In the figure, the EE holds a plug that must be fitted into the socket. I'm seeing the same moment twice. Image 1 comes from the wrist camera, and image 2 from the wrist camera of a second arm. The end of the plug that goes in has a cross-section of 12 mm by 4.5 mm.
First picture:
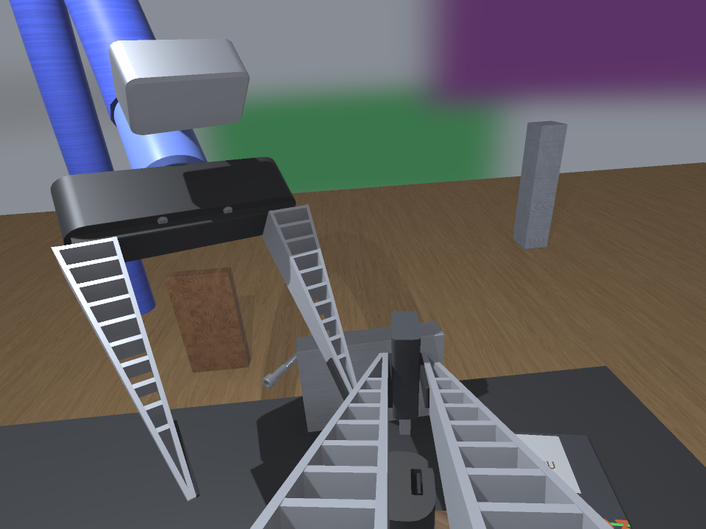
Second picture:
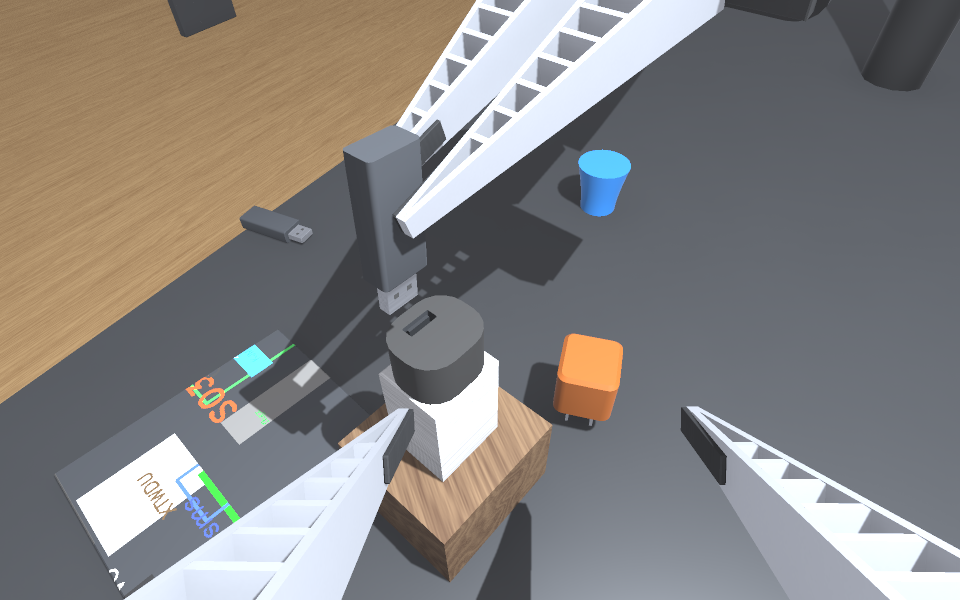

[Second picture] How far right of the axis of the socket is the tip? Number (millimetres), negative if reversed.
-5.5

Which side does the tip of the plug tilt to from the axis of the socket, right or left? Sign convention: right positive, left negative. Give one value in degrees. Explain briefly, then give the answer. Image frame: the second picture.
Tip at (399, 301)
50 mm back along its center line: (383, 154)
If it were straight, that would be at (375, 159)
The difference has a component of 8.5 px right
At about 4.18 px/mm, that's 8.5 / 4.18 = 2.0 mm
Its upper end leans asin(2.0 / 50) = 2° that way, so its tip points left
Final answer: -2

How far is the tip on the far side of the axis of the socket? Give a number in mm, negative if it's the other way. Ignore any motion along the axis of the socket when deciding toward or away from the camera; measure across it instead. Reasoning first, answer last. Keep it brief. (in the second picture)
The second picture: tip at (399, 301), socket at (419, 323)
The first picture: tip at (404, 423), socket at (416, 481)
Let g be the gap along the axis, d the offset away from the second picture's camera, and s the offset to the right in the second picture
s ≈ -5.5 mm
In the second picture it looks 7.3 mm out along the axis: 0.66 g + 0.75 d + 0.02 s = 7.3
In the first picture it looks 22.1 mm out along the axis: 0.59 g - 0.45 d - 0.67 s = 22.1
Solving: g = 23.2 mm, d = -10.5 mm
Final answer: -10.5

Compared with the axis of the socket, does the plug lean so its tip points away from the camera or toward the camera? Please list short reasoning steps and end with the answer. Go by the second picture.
If it were straight, the plug would be seen about 44° from end-on
It's seen about 46° from end-on
Its upper end leans 46 - 44 = 2° away from the camera, so its tip points toward the camera
Final answer: Toward
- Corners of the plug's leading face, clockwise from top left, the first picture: (398, 412), (408, 412), (410, 435), (399, 434)
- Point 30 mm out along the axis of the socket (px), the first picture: (417, 431)
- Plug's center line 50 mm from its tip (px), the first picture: (405, 331)
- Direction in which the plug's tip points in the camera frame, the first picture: [0.05, 0.87, 0.50]
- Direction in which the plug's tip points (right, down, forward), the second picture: [-0.02, 0.72, 0.69]
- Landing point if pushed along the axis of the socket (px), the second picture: (407, 348)
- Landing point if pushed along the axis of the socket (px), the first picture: (404, 459)
